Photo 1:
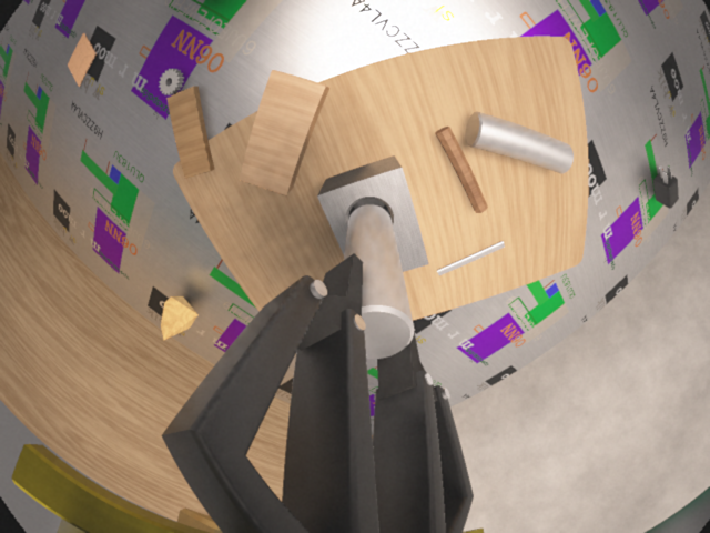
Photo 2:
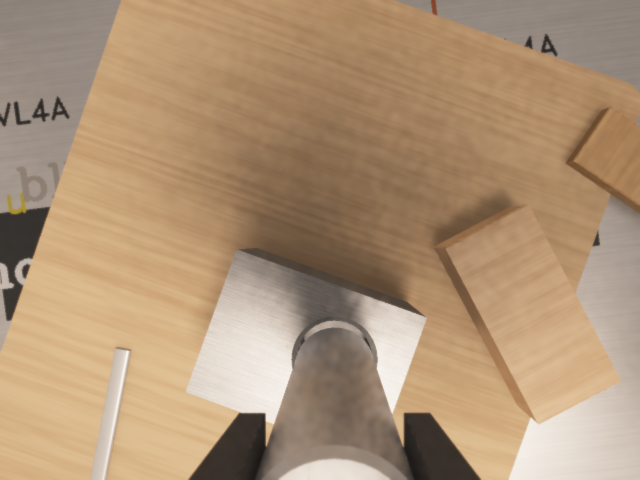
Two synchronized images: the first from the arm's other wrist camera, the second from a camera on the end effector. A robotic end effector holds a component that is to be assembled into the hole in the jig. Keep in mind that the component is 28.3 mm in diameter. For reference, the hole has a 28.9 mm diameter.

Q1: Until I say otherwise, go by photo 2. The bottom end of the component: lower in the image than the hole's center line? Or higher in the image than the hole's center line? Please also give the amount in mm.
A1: 0.0 mm
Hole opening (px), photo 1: x=369, y=219
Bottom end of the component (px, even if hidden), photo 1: x=369, y=224
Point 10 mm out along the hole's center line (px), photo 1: x=370, y=225
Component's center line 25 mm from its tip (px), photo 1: x=370, y=242
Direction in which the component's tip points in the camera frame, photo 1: [0.00, -0.55, 0.84]
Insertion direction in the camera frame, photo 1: [0.00, -0.54, 0.84]
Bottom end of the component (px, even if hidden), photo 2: x=334, y=365
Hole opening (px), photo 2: x=334, y=359
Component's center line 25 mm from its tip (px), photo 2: x=334, y=388
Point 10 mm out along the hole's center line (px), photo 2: x=334, y=367
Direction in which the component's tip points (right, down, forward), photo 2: [0.00, -0.01, 1.00]
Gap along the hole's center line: 8.3 mm
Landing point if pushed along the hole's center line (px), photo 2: x=334, y=359
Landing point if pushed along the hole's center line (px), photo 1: x=369, y=219
